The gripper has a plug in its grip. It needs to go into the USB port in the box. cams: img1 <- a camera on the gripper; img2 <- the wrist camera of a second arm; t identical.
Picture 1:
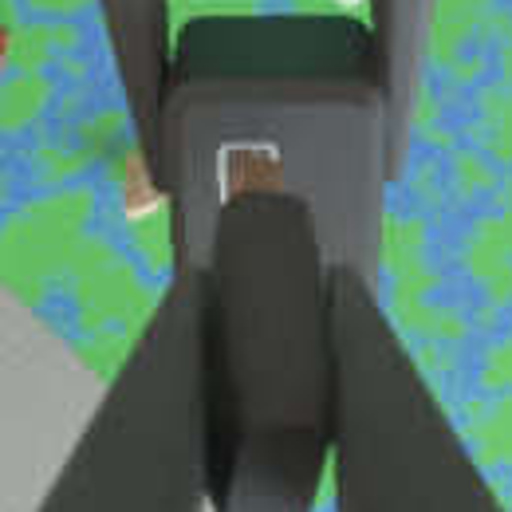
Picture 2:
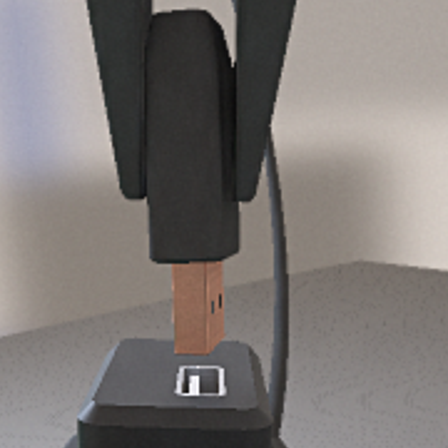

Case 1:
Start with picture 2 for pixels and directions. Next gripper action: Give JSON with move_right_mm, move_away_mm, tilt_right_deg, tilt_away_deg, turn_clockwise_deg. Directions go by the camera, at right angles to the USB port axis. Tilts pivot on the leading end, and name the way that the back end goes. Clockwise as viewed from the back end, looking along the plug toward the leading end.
{"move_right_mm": 0.1, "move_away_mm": 2.5, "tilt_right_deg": 3, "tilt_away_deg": -3, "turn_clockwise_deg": -11}
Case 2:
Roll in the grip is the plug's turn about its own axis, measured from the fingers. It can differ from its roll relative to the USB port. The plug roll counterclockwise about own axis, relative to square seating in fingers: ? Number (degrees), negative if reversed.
-11
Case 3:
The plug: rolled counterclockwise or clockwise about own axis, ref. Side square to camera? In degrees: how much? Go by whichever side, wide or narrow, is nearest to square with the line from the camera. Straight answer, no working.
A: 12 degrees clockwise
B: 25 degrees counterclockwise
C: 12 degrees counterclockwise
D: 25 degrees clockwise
A
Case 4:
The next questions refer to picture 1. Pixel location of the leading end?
(248, 202)
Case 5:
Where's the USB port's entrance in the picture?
(248, 197)
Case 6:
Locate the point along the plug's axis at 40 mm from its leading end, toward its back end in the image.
(272, 459)
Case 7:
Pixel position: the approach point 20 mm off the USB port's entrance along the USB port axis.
(246, 294)
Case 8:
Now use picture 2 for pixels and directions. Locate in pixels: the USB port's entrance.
(200, 380)
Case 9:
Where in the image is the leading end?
(201, 346)
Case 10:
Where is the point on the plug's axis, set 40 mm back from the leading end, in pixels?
(189, 46)
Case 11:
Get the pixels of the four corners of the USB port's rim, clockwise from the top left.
(184, 367), (218, 368), (219, 395), (180, 393)
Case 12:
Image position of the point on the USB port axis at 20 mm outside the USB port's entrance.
(204, 236)
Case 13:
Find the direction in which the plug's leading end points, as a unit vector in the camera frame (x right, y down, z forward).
[0.04, 0.97, 0.26]
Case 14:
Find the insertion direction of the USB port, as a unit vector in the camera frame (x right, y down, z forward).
[-0.02, 0.95, 0.31]
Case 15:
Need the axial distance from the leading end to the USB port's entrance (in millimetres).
5.6 mm
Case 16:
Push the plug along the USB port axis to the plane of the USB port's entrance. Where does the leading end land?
(199, 385)
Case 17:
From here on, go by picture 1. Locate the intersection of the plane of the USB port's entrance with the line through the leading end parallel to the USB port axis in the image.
(248, 177)
